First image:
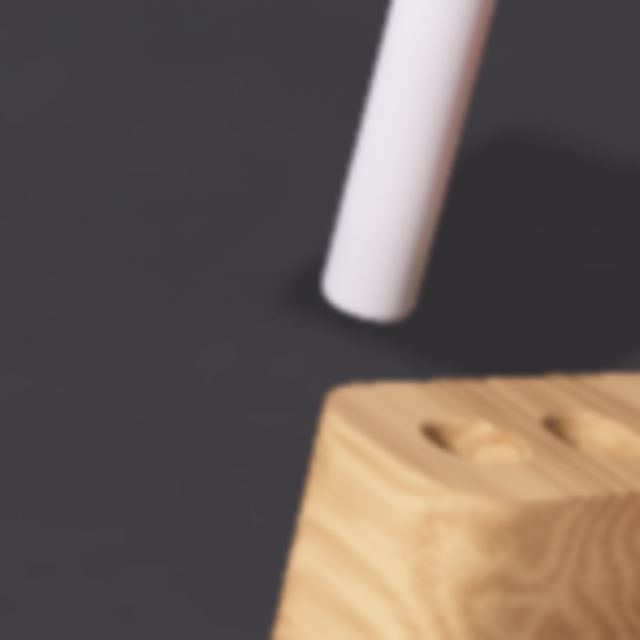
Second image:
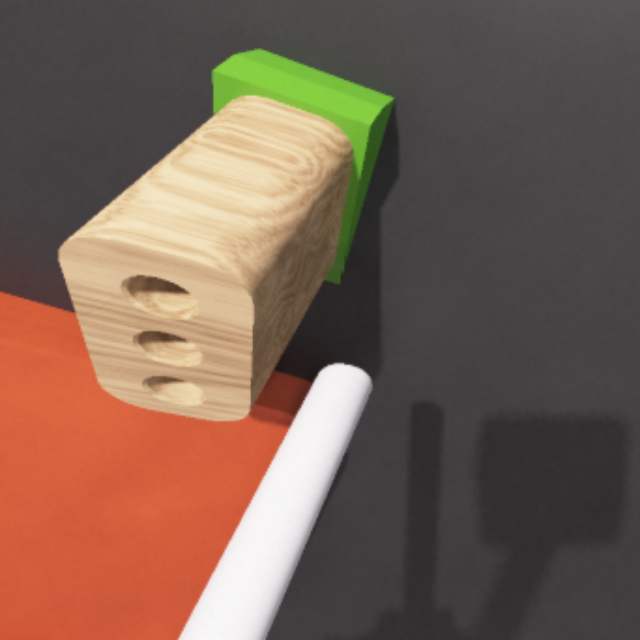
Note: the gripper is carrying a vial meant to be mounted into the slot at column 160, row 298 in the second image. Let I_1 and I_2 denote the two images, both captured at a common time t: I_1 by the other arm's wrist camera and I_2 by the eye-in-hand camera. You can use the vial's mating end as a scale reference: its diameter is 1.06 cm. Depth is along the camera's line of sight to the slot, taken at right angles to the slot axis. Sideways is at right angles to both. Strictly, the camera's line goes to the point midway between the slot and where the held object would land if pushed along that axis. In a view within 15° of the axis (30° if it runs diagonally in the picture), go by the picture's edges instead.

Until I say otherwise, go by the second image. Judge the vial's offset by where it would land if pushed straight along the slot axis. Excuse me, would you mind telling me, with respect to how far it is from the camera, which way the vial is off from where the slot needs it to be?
Too far from the camera
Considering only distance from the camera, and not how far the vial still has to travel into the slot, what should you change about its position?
Move it closer to the camera
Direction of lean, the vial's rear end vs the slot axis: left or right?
Left
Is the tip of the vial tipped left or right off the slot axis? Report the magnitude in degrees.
Right, 2 degrees
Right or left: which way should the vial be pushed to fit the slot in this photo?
It should be pushed to the left.
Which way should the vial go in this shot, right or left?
It should go left.
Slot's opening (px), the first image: (475, 440)
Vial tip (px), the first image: (366, 302)
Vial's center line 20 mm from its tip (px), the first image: (408, 139)
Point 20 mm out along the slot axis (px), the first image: (518, 264)
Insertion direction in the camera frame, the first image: [-0.27, 0.88, 0.39]
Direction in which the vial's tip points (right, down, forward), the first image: [-0.30, 0.86, 0.41]
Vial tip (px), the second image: (347, 377)
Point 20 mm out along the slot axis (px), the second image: (67, 406)
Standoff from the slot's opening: 2 mm
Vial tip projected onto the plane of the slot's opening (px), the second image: (350, 369)
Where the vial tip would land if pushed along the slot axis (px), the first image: (363, 316)
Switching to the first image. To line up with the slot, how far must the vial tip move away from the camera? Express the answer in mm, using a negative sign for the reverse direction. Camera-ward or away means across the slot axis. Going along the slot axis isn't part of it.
-32
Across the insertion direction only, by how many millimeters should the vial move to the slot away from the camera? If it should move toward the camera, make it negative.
-32 mm
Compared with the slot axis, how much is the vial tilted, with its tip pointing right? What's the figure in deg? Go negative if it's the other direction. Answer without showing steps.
-2
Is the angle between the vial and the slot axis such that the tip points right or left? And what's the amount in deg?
Left, 2 degrees
